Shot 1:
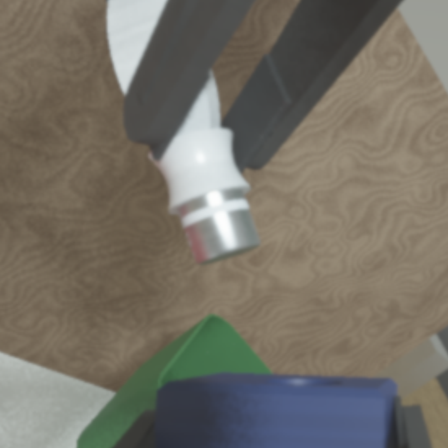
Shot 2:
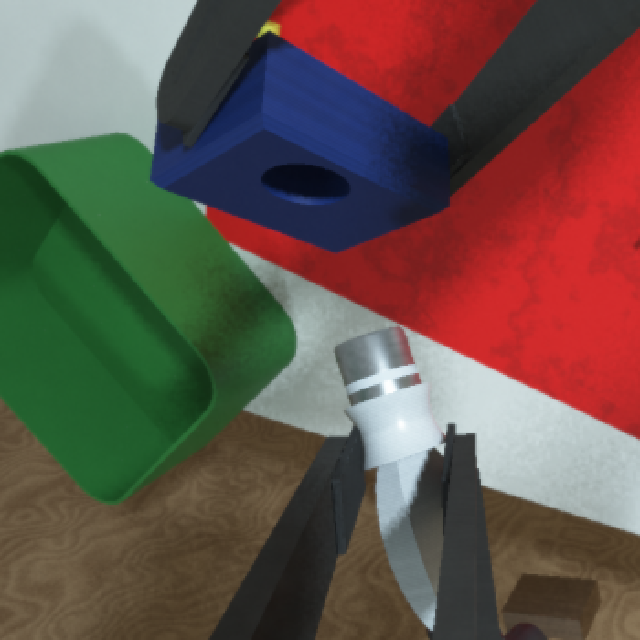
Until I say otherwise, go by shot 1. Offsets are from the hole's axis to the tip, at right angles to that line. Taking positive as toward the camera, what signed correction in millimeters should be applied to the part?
+4.8 mm

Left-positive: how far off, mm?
15.0 mm

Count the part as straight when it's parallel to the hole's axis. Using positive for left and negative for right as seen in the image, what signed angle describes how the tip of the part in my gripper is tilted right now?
-21°
